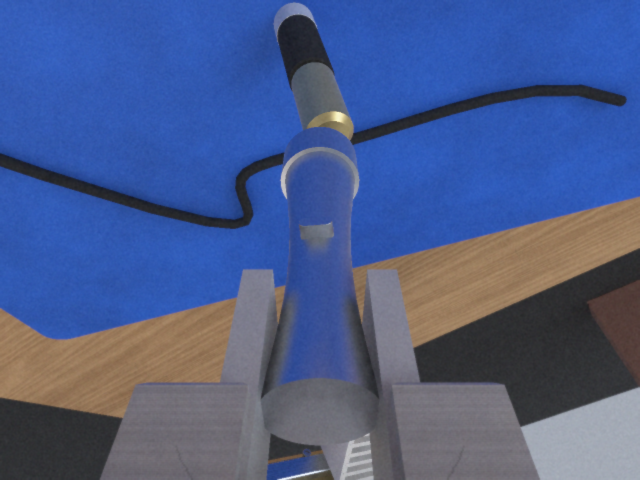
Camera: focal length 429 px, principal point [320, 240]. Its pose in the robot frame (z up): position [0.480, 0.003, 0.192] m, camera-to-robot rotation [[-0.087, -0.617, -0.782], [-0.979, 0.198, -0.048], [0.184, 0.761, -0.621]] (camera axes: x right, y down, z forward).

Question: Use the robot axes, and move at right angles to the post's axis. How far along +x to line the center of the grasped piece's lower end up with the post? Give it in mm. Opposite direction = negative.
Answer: 0.6

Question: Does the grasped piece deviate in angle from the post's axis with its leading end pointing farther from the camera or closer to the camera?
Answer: Farther

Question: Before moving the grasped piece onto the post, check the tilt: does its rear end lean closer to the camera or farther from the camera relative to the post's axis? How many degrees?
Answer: Closer, 14.5°

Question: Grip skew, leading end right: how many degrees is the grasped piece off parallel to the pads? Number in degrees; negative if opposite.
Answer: 0.0

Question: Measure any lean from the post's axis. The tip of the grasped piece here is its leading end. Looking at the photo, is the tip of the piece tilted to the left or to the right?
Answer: To the right.

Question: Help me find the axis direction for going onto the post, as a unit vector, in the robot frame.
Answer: [0.00, 0.00, -1.00]

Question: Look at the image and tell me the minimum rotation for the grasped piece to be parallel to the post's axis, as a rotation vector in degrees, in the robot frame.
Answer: [9, -13, 0]

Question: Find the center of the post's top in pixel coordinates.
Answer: [330, 137]

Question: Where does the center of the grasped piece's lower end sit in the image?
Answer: [320, 160]

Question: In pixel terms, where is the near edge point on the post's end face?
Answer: [326, 122]

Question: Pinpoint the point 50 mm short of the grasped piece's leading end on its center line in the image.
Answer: [320, 270]

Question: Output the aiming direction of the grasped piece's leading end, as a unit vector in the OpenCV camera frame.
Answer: [0.00, -0.62, 0.78]

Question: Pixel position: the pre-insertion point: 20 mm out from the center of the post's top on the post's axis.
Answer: [344, 178]

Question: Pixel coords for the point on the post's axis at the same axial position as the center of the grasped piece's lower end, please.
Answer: [336, 155]

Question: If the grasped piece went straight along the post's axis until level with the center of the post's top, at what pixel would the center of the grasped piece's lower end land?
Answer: [314, 141]
